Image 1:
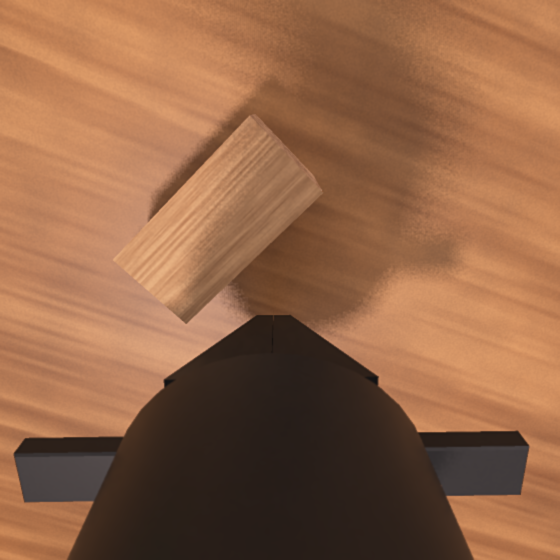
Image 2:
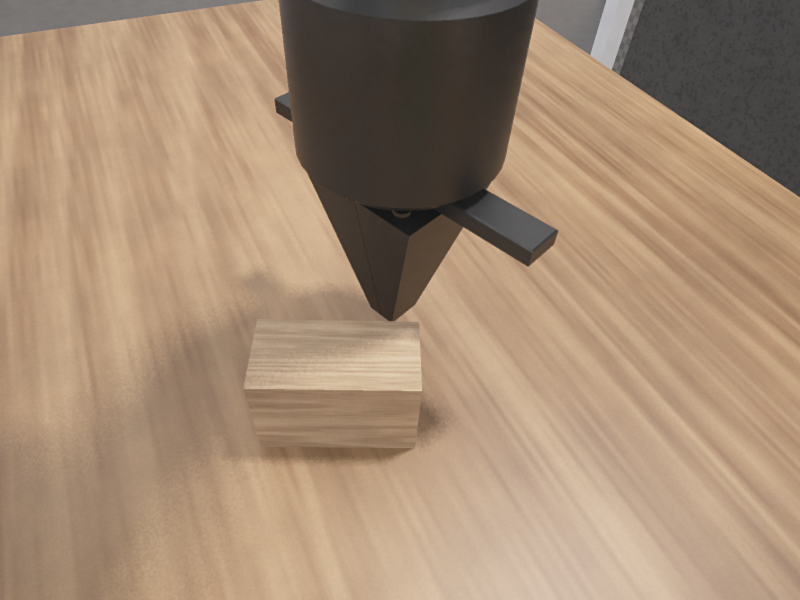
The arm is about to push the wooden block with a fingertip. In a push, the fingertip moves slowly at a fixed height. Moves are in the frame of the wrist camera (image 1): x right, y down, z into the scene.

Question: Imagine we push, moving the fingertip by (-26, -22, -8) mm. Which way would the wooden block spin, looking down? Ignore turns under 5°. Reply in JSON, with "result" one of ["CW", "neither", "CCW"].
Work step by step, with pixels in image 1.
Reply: The push goes from (273, 331) to (192, 264).
In image 1, it goes mostly left.
The center of mass is at (222, 213). Projected to the push's height, it's at (224, 209).
The push's line passes below the center of mass.
Pushing left, below the center of mass, turns it clockwise.
Answer: {"result": "CW"}
